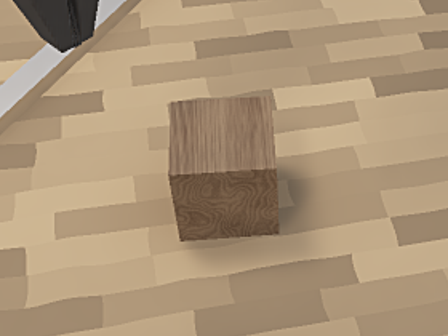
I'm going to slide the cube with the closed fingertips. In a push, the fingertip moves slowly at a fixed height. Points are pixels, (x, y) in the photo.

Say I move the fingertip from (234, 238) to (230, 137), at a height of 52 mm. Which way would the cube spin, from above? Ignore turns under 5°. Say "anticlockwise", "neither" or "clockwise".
anticlockwise
